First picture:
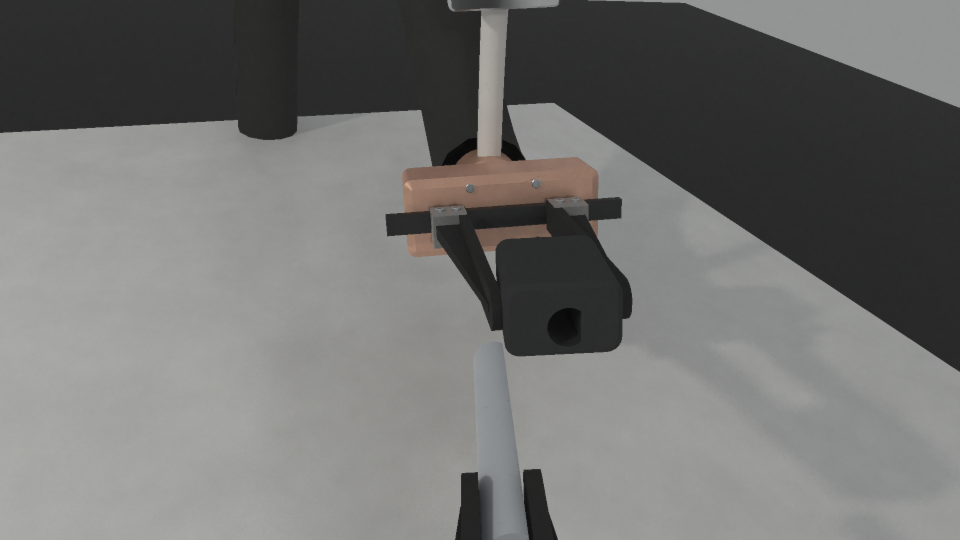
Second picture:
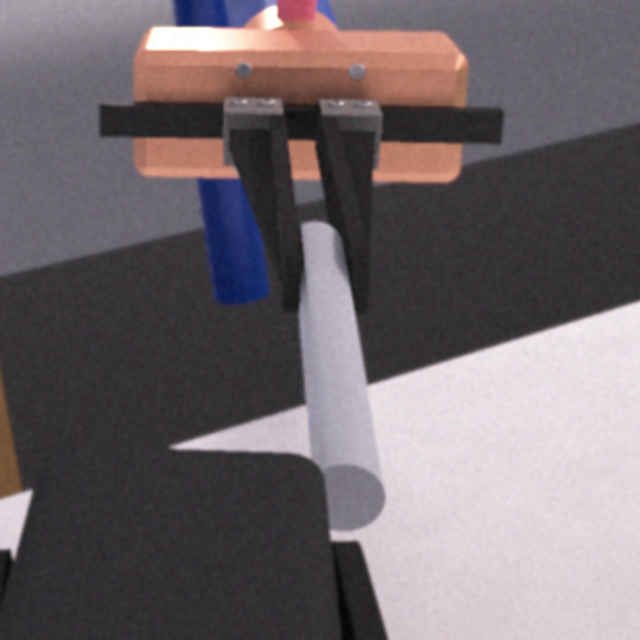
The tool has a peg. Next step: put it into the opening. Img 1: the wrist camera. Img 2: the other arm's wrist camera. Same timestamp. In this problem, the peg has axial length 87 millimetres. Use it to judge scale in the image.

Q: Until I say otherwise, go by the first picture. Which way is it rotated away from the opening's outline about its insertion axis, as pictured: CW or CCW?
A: CCW
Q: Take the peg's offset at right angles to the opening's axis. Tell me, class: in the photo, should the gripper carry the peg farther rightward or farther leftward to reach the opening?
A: It should carry it farther rightward.
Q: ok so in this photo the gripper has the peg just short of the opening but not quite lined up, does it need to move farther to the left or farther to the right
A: farther to the right
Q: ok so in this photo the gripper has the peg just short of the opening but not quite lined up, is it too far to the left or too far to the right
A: too far to the left
